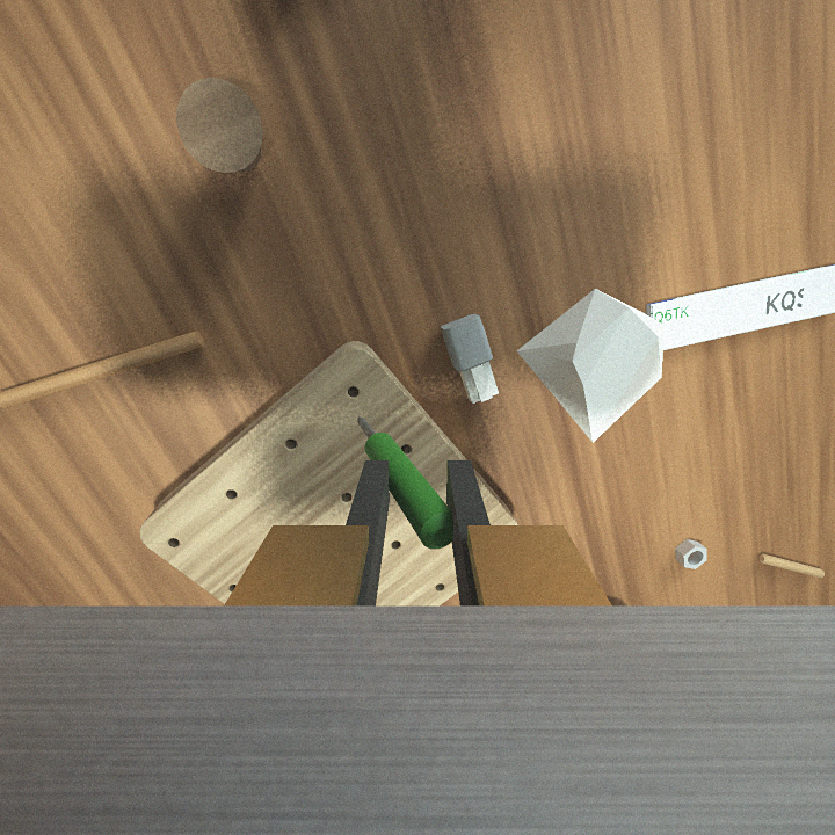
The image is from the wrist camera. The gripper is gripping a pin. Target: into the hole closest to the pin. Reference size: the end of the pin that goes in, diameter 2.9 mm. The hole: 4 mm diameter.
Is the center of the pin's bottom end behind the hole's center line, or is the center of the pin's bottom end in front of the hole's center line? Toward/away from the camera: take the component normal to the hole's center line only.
behind

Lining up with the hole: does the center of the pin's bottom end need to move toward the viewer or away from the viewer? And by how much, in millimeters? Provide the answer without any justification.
5.5 mm toward

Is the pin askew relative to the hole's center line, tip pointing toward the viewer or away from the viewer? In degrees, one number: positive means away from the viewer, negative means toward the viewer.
-2.4

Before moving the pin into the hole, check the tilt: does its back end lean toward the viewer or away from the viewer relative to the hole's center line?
away

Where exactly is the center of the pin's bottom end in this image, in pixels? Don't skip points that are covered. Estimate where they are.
(358, 417)

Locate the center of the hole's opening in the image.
(353, 392)

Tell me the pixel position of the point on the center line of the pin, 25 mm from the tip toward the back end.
(379, 445)

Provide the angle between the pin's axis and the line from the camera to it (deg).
24.6

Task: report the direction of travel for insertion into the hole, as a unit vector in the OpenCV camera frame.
[-0.14, -0.32, 0.94]

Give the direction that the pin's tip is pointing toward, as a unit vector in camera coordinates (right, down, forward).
[-0.36, -0.35, 0.87]

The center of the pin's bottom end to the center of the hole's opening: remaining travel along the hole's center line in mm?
Hard to tell from nearly end-on: roughly 2 to 19 mm. A side view would settle it.

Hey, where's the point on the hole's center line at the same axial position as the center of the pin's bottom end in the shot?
(353, 401)

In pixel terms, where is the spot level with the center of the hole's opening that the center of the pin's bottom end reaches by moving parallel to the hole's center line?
(358, 406)

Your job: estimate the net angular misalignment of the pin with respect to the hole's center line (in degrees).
13.6
